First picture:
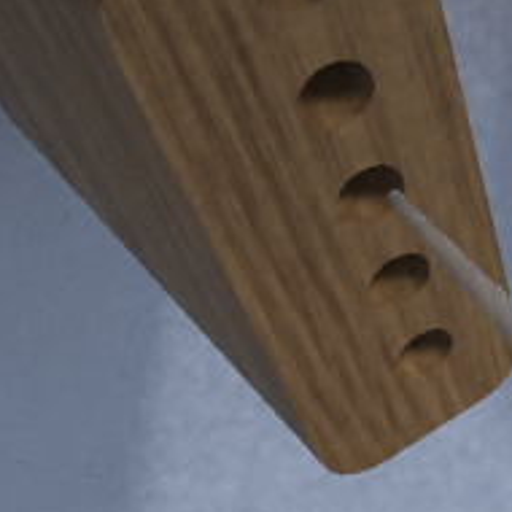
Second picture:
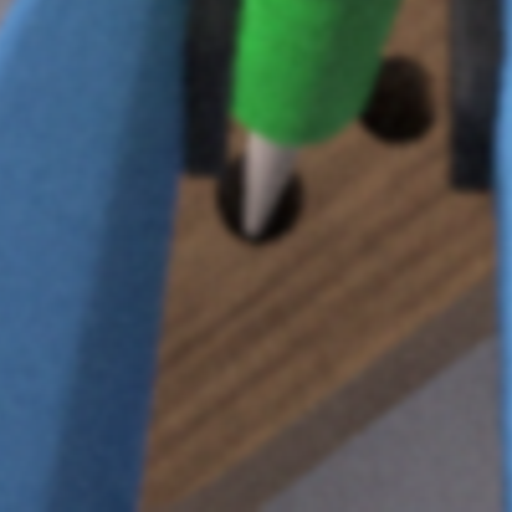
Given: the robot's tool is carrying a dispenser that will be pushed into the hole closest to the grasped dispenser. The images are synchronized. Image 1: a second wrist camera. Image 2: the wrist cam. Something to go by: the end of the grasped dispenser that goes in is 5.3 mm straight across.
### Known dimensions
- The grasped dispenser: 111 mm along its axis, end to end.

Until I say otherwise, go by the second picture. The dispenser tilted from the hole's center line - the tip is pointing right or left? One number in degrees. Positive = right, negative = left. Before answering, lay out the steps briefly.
Tip at (252, 227)
50 mm back along its center line: (307, 27)
If it were straight, that would be at (233, 87)
The difference has a component of 73.2 px right
At about 16.78 px/mm, that's 73.2 / 16.78 = 4.4 mm
Its rear end leans asin(4.4 / 50) = 5° that way, so its tip points left
Answer: -5

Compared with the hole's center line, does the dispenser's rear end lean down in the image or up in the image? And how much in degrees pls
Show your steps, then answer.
Tip at (252, 227)
50 mm back along its center line: (307, 27)
If it were straight, that would be at (233, 87)
The difference has a component of 61.6 px up in the image
At about 17.3 px/mm, that's 61.6 / 17.3 = 3.6 mm
Its rear end leans asin(3.6 / 50) = 4° that way, so its tip points down in the image
Answer: up, 4°

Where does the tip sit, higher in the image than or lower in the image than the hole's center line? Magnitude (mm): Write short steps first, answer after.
Tip at (252, 227), hole at (259, 196)
Gap along the axis ≈ 15.2 mm
Pushed straight in, it lands at (256, 257)
Its miss has a component of 60.4 px down in the image
Scale that way ≈ 12.72 px/mm
Offset = 60.4 / 12.72 = 4.7 mm
Answer: lower, 4.7 mm
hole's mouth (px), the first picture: (336, 95)
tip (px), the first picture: (392, 194)
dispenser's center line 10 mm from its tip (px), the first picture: (465, 272)
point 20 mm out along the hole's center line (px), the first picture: (468, 227)
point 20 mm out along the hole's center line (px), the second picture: (254, 150)
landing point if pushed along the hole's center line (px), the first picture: (290, 92)

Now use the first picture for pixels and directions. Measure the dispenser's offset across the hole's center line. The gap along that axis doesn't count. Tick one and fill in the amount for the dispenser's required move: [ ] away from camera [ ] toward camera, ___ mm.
Away from camera, 3.9 mm
